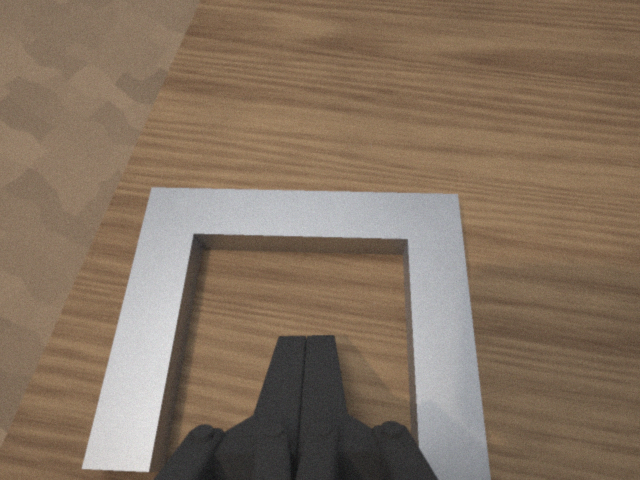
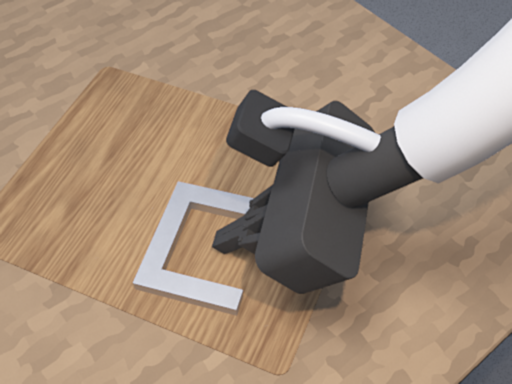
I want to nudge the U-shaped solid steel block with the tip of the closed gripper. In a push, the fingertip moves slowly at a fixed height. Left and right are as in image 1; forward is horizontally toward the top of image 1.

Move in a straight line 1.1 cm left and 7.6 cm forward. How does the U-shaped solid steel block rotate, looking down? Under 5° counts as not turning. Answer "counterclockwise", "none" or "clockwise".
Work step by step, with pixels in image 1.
The push goes from [307, 357] to [282, 172].
In image 1, it goes mostly up.
The center of mass is at [297, 289].
The push's line passes through the center of mass.
Pushing up, through the center of mass, slides it with almost no turn.
Answer: none

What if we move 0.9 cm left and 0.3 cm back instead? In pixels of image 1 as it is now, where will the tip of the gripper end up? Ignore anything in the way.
[280, 366]
